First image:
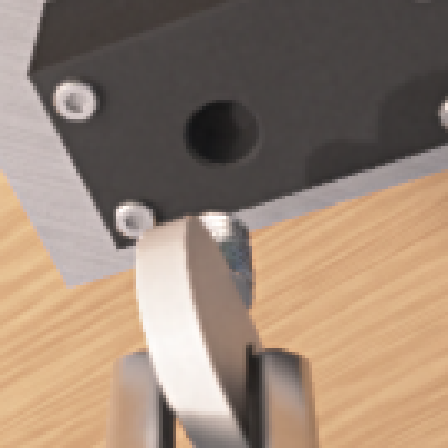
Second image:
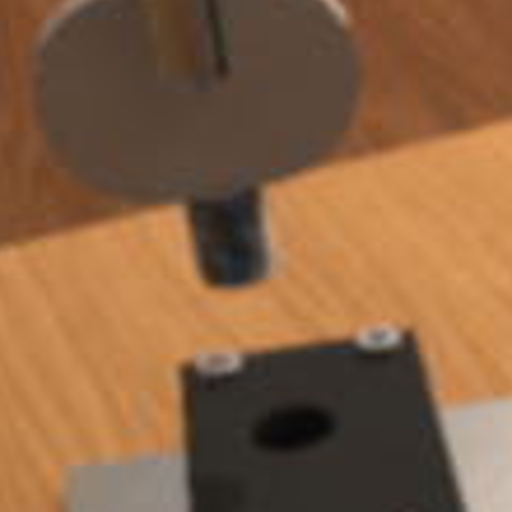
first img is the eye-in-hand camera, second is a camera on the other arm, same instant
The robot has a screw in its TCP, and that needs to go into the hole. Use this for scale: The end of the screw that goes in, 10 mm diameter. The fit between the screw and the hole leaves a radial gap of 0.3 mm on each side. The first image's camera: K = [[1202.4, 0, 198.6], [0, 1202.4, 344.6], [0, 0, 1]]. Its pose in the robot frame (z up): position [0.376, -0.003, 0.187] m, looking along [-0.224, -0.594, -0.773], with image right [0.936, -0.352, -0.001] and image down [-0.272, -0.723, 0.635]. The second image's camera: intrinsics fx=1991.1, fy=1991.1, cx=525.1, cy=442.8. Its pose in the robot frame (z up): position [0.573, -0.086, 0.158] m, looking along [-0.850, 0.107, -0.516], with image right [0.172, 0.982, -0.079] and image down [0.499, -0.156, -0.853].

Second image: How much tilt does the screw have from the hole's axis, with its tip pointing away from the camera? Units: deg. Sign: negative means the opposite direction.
-1

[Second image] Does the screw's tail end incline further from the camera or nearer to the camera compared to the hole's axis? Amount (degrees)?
further, 1°

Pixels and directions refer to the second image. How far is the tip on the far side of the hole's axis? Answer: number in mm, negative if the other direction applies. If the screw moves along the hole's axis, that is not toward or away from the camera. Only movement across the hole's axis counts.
3

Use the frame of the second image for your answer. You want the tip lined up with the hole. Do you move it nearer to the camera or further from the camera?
nearer

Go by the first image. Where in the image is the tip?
(215, 239)

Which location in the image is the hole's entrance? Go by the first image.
(223, 135)

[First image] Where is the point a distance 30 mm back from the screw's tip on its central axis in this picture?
(218, 391)

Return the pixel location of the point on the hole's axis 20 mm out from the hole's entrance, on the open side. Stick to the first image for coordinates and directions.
(225, 209)

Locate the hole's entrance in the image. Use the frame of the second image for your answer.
(291, 427)

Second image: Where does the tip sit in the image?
(238, 274)

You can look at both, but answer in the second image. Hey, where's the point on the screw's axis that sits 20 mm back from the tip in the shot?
(206, 124)

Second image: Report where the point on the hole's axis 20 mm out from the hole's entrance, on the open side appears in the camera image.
(268, 288)

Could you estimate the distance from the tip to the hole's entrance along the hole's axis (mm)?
21 mm

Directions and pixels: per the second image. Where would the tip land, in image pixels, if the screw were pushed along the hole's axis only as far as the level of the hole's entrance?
(263, 420)

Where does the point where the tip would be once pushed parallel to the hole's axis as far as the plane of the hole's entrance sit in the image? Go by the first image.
(214, 159)

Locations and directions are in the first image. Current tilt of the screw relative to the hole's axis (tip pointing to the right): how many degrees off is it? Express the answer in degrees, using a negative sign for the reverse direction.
0

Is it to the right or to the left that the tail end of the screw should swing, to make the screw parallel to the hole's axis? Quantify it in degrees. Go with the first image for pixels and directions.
0°

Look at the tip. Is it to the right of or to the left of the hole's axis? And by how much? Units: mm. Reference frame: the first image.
left, 1 mm
